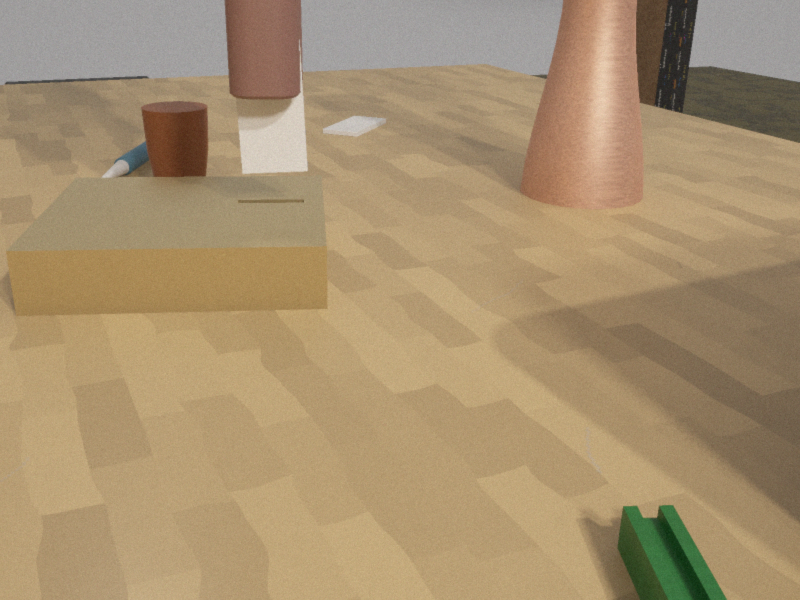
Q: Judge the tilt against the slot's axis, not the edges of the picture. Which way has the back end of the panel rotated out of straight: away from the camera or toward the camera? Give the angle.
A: Away from the camera, 2.6°

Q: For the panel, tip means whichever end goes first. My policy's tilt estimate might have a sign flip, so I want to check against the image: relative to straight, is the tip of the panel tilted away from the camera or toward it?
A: The tip is tilted toward the camera.

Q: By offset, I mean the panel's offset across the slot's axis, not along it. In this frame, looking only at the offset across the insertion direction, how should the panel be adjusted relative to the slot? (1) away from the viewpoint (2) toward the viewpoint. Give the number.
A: 1

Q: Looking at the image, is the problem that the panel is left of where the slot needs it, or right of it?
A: It's right of it.

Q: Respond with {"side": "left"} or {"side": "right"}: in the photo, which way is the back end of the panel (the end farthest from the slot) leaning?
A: {"side": "left"}

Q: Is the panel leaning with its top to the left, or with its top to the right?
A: Top to the left
